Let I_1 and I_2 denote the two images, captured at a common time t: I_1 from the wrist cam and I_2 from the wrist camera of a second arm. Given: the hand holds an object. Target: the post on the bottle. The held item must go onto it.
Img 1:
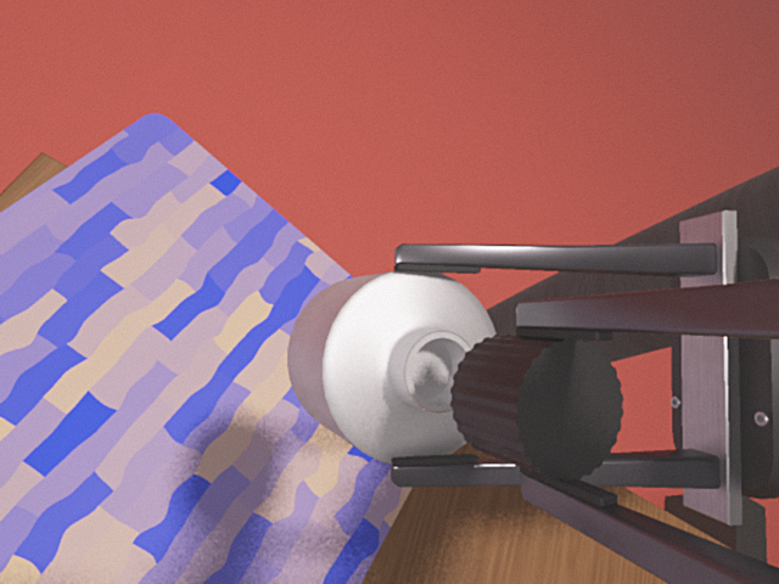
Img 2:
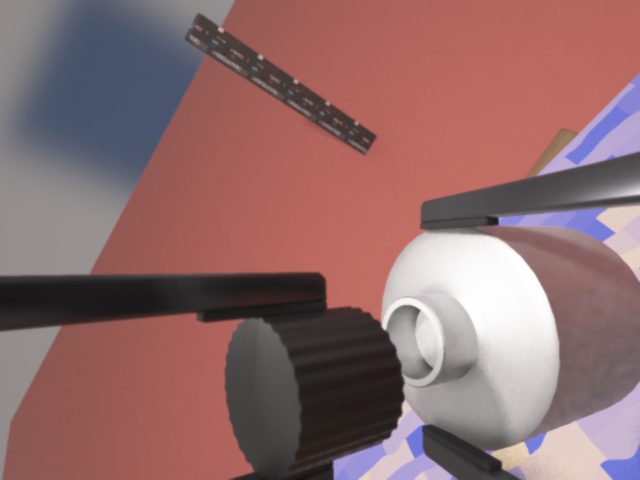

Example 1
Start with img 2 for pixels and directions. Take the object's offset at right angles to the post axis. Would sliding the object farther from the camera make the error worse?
No
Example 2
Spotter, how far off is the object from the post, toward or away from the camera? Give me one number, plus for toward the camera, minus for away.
+4.3 mm
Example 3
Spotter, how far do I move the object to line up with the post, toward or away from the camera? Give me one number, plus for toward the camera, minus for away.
-4.3 mm
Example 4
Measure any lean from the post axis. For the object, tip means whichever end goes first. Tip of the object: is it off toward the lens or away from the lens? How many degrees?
Away from the lens, 3°
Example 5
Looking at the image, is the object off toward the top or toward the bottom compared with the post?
It's off toward the bottom of the image.
